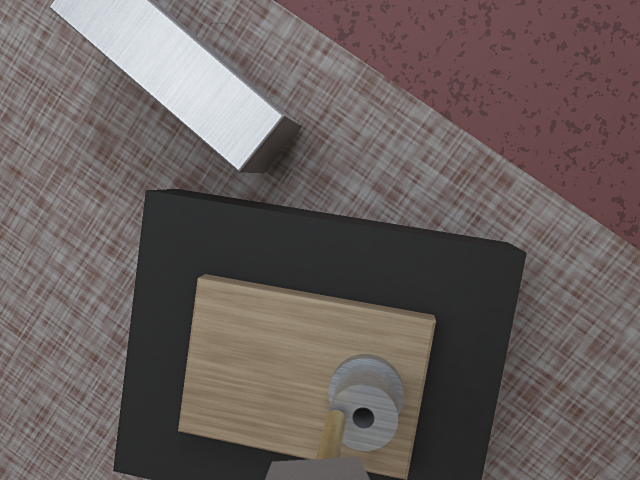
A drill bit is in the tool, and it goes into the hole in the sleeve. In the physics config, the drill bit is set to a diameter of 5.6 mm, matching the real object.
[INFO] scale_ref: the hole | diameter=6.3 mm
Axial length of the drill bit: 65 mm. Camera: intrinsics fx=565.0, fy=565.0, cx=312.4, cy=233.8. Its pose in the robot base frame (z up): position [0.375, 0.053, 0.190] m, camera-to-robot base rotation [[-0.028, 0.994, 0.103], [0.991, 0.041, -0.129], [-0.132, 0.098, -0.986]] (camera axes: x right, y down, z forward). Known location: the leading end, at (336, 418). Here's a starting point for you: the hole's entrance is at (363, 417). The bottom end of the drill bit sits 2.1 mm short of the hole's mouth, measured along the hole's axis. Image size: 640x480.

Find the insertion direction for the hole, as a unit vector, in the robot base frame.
[0.00, 0.00, -1.00]
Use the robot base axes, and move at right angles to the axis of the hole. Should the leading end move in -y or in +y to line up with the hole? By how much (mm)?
7.5 mm +y
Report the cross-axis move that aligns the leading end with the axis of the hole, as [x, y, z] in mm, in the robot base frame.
[0.0, 7.5, 0.0]
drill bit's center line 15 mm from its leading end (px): (331, 443)
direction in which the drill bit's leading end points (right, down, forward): [0.13, -0.10, 0.99]
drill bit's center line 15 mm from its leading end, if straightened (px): (330, 443)
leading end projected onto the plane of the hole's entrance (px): (336, 415)
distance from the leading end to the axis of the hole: 7.5 mm
